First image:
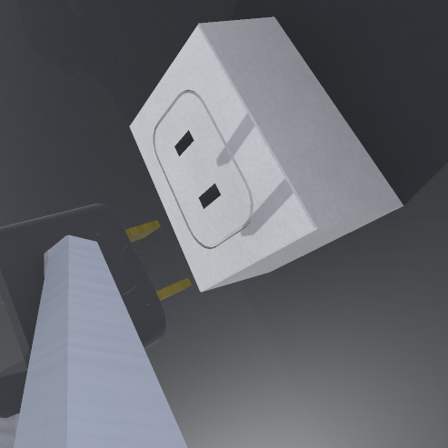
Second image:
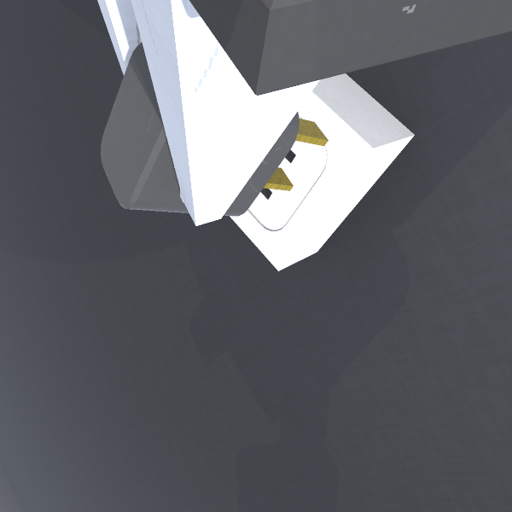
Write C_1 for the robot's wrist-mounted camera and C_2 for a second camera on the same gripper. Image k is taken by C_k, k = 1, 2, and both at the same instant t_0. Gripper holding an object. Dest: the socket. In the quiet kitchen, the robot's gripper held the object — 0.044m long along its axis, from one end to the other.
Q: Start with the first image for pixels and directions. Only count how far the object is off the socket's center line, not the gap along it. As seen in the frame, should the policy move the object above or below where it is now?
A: Above
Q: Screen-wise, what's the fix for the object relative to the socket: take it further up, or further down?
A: Take it further up on the screen.
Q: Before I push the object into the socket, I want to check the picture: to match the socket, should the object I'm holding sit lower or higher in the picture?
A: higher
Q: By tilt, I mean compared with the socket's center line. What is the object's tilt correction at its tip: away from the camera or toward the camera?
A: The tip needs 18° toward the camera.
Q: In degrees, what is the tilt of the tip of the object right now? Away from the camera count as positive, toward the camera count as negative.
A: +18°
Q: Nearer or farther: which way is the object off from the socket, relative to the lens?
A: Farther
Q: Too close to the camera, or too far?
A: Too far.
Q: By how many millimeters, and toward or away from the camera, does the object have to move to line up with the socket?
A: 6 mm toward the camera.
